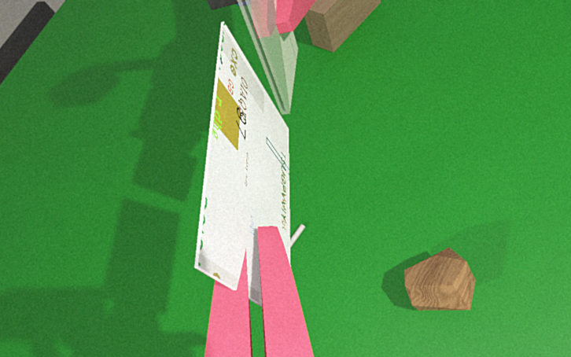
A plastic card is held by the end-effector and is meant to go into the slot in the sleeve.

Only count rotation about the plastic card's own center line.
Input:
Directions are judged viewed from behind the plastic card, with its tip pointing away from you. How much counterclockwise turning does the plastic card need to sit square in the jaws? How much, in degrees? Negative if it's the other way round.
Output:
-26
